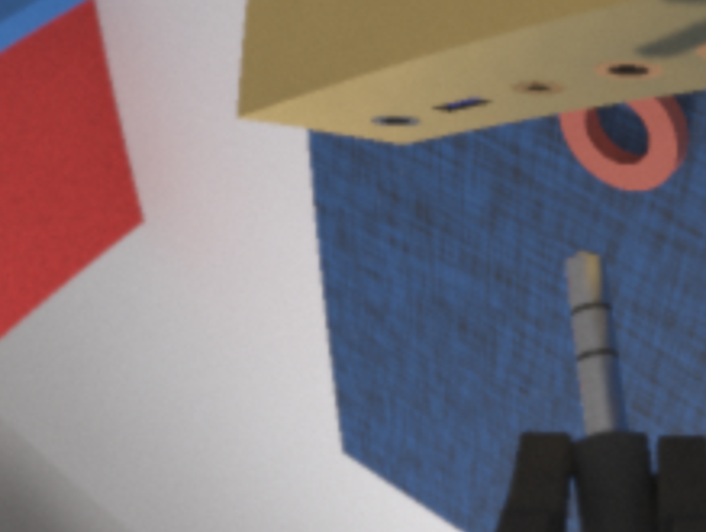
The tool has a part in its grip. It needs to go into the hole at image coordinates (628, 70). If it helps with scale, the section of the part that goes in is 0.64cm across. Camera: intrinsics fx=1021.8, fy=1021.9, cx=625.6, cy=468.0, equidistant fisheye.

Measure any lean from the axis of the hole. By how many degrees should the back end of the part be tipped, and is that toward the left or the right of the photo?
9°, toward the left.
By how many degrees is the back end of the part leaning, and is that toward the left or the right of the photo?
9°, toward the right.
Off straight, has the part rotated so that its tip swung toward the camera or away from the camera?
Away from the camera
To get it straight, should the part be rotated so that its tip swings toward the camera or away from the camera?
Toward the camera
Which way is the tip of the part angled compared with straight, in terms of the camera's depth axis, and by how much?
Away from the camera, 19°
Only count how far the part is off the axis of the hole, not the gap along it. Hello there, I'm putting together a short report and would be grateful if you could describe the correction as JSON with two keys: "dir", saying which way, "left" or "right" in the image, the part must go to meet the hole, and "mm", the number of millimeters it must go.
{"dir": "right", "mm": 6.0}
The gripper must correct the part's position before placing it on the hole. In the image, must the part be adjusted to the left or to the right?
To the right
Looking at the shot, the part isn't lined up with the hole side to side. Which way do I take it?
Right
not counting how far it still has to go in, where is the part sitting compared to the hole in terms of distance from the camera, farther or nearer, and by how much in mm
farther, 5.2 mm
